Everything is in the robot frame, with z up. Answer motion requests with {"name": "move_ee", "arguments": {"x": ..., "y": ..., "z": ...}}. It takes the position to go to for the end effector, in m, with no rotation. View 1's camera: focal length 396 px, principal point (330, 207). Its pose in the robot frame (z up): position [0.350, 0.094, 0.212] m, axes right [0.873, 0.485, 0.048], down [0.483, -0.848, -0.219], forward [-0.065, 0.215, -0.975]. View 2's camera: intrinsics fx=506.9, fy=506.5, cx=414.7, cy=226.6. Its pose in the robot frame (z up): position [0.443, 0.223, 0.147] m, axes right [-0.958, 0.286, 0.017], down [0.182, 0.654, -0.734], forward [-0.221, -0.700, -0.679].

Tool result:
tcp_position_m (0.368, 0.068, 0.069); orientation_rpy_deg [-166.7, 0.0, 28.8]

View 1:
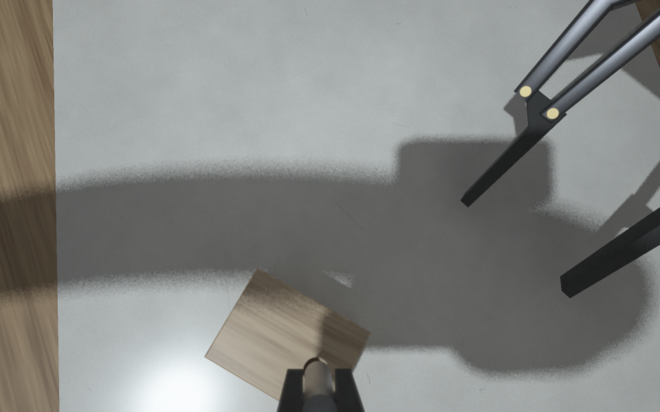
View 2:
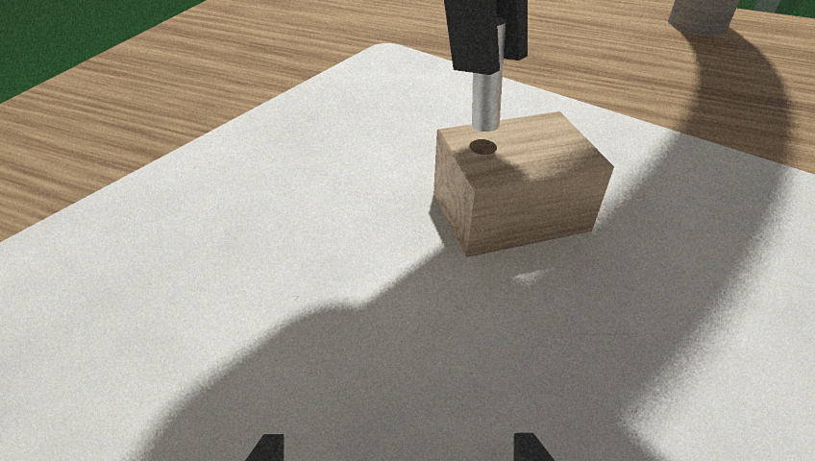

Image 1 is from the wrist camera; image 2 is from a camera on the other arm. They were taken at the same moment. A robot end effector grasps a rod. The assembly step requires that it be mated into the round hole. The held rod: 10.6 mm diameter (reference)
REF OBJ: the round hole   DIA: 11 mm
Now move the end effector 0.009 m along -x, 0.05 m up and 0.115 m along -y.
{"name": "move_ee", "arguments": {"x": 0.359, "y": -0.047, "z": 0.119}}

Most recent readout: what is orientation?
[-166.7, 0.0, 28.8]

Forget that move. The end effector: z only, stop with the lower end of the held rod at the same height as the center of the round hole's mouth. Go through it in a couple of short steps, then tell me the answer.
Now at (0.368, 0.068, 0.069)
Move by (0.000, 0.000, -0.010)
x: 0.368 + 0.000 = 0.368
y: 0.068 + 0.000 = 0.068
z: 0.069 - 0.010 = 0.059
=> {"name": "move_ee", "arguments": {"x": 0.368, "y": 0.068, "z": 0.059}}
